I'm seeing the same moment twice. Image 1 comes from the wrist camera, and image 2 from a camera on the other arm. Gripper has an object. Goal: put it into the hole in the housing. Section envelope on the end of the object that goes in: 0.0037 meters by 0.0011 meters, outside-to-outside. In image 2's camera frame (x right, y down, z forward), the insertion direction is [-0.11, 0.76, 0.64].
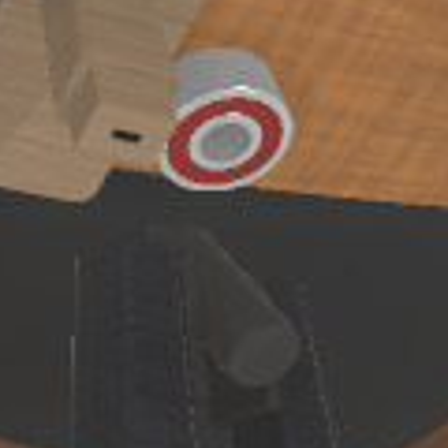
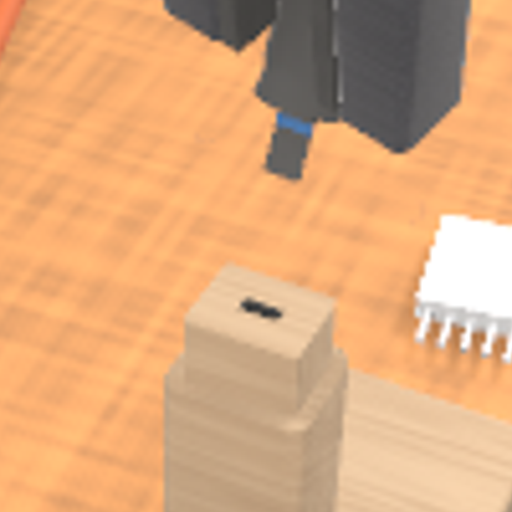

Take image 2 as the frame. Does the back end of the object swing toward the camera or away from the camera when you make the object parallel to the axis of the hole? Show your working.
If it were straight, the object would be seen about 52° from end-on
It's seen about 71° from end-on
Its back end leans 71 - 52 = 19° away from the camera, so its tip points toward the camera
So: toward

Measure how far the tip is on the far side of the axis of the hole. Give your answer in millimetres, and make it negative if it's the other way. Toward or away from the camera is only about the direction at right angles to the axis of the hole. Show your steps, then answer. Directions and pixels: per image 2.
Image 2: tip at (281, 175), hole at (261, 309)
Image 1: tip at (158, 227), hole at (126, 136)
Let g be the gap along the axis, d the offset away from image 2's camera, and s the offset to the right in image 2
s ≈ 1.3 mm
In image 2 it looks 13.6 mm out along the axis: 0.74 g + 0.67 d = 13.6
In image 1 it looks 13.4 mm out along the axis: 0.69 g - 0.71 d + 0.13 s = 13.4
Solving: g = 18.8 mm, d = -0.4 mm
So: -0.4

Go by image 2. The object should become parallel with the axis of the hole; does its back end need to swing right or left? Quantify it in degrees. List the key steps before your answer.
Tip at (281, 175)
10 mm back along its center line: (306, 83)
If it were straight, that would be at (286, 94)
The difference has a component of 19.5 px right
At about 10.22 px/mm, that's 19.5 / 10.22 = 1.9 mm
Its back end leans asin(1.9 / 10) = 11° that way, so its tip points left
So: left, 11°

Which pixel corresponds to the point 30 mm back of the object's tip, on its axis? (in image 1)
(259, 349)

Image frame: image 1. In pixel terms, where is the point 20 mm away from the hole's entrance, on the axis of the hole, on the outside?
(150, 233)

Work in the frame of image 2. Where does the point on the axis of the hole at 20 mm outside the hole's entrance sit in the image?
(268, 161)

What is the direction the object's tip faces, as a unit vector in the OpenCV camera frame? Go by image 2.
[-0.28, 0.90, 0.35]

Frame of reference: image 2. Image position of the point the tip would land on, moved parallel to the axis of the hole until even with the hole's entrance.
(273, 313)

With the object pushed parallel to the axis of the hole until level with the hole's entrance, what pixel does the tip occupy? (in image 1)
(135, 137)
